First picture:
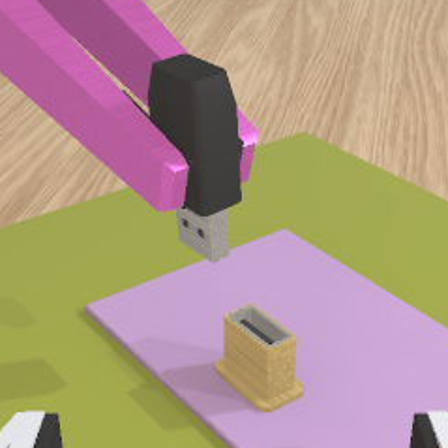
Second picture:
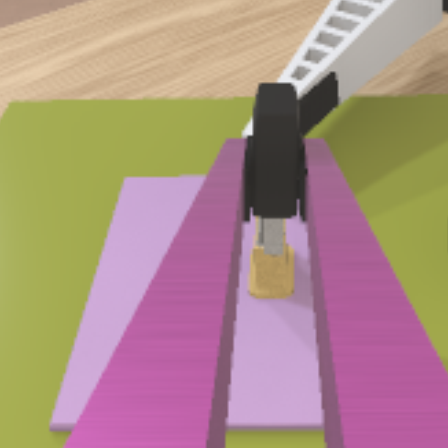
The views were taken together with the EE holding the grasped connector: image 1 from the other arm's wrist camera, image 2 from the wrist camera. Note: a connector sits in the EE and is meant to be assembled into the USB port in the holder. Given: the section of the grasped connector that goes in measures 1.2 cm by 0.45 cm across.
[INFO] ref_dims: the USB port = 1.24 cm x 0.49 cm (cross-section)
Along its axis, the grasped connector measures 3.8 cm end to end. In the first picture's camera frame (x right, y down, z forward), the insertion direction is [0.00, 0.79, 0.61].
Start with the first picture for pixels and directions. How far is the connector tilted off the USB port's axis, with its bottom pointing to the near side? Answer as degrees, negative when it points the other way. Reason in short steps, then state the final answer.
Bottom at (204, 248)
30 mm back along its center line: (191, 108)
If it were straight, that would be at (199, 106)
The difference has a component of 1.4 px to the near side
At about 2.04 px/mm, that's 1.4 / 2.04 = 0.7 mm
Its top leans asin(0.7 / 30) = 1° that way, so its bottom points to the far side
=> -1

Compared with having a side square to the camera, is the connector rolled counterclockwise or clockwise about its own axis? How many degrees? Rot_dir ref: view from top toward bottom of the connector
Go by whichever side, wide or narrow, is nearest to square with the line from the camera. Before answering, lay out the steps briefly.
Across its bottom, its midline runs from (195, 252) to (212, 244)
Square to the camera, that would run from (193, 249) to (215, 247)
So it's rolled about 34° counterclockwise
=> 34° counterclockwise

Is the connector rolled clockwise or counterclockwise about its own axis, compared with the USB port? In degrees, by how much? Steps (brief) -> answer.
Across its bottom, its midline runs from (195, 252) to (212, 244)
Matched to the USB port, that would run from (195, 252) to (213, 244)
So it's rolled about 1° counterclockwise
=> 1° counterclockwise

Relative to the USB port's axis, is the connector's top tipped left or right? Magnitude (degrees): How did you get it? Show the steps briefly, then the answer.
Bottom at (204, 248)
30 mm back along its center line: (191, 108)
If it were straight, that would be at (199, 106)
The difference has a component of 7.9 px left
At about 5.43 px/mm, that's 7.9 / 5.43 = 1.5 mm
Its top leans asin(1.5 / 30) = 3° that way, so its bottom points right
=> 3° left

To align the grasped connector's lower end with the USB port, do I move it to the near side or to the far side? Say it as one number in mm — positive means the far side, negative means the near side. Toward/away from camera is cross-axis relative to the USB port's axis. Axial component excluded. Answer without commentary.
-12.7
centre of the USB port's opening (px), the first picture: (259, 326)
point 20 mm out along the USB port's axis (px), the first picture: (261, 239)
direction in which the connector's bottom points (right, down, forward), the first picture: [0.05, 0.78, 0.63]
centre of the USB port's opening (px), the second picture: (270, 228)
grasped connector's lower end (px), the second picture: (273, 238)
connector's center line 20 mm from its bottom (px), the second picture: (275, 167)
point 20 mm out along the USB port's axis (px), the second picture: (267, 163)
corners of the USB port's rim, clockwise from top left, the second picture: (261, 213), (280, 213), (279, 244), (259, 244)
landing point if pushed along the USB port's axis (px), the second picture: (274, 274)
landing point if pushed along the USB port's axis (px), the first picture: (205, 291)
